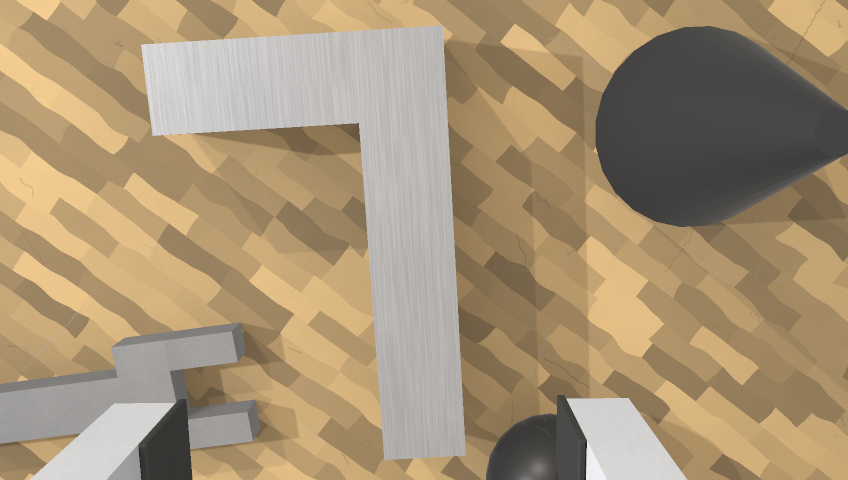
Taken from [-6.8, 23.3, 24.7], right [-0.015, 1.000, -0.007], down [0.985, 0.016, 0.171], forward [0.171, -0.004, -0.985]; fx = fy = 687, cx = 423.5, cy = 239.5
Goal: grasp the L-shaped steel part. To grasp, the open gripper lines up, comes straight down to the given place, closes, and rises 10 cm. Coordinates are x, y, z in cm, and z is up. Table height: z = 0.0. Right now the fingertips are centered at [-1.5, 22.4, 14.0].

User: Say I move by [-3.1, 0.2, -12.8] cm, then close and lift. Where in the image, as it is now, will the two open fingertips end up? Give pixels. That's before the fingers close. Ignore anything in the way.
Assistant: [320, 188] and [498, 186]

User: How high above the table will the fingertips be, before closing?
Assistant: 1.2 cm

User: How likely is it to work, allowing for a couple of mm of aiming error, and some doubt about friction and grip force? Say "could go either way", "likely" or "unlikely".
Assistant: likely

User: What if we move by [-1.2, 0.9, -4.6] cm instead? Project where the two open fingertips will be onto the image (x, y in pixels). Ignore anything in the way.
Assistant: [297, 304] and [562, 301]

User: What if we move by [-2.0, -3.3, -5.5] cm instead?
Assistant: [127, 260] and [379, 257]

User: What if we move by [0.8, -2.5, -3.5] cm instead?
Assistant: [133, 402] and [411, 399]

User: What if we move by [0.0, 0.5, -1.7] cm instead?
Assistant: [246, 406] and [565, 403]
